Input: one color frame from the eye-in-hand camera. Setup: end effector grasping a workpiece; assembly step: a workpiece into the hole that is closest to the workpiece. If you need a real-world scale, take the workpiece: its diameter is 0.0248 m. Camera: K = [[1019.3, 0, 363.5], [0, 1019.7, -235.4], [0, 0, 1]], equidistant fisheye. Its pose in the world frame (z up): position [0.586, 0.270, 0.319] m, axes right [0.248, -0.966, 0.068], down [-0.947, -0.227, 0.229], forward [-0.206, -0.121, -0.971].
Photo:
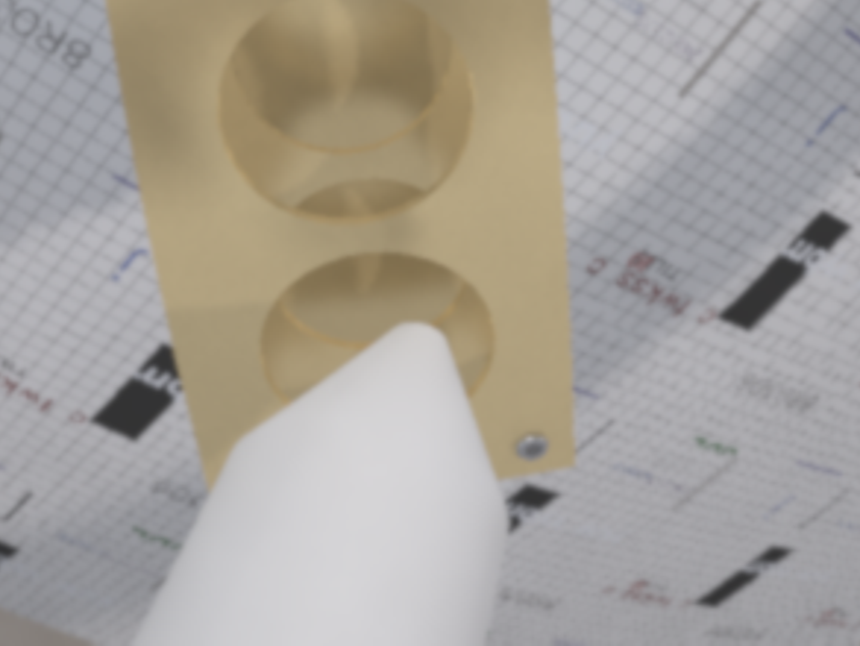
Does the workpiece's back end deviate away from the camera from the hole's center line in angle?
Yes

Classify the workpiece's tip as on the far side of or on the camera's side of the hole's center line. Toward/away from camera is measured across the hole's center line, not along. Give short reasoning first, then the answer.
Leading end at (417, 344), hole at (378, 350)
Gap along the axis ≈ 13.0 mm
Pushed straight in, it lands at (407, 282)
Its miss has a component of 63.8 px towards the camera
Scale that way ≈ 7.02 px/mm
Offset = 63.8 / 7.02 = 9.1 mm
=> Camera's side

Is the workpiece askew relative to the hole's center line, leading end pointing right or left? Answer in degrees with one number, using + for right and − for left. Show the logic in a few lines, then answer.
Leading end at (417, 344)
30 mm back along its center line: (340, 576)
If it were straight, that would be at (453, 545)
The difference has a component of 118.1 px left
At about 12.87 px/mm, that's 118.1 / 12.87 = 9.2 mm
Its back end leans asin(9.2 / 30) = 18° that way, so its leading end points right
=> 18

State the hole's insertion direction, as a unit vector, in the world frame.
[-0.19, -0.07, -0.98]

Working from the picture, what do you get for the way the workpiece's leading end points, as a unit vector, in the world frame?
[0.05, -0.31, -0.95]

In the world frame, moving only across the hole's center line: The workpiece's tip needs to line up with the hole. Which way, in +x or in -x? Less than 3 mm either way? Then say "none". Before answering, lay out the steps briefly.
Move right ≈ -4.3 mm, along [0.35, -0.94, 0.00]
Move away from the camera ≈ 9.1 mm, along [-0.92, -0.34, 0.20]
x: -4.3 × 0.35 + 9.1 × -0.92 = -9.9 mm
=> -x

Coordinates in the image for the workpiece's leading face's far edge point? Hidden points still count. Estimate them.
(421, 365)

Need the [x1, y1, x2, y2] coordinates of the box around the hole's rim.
[259, 252, 495, 437]

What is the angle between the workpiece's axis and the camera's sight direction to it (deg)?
45°
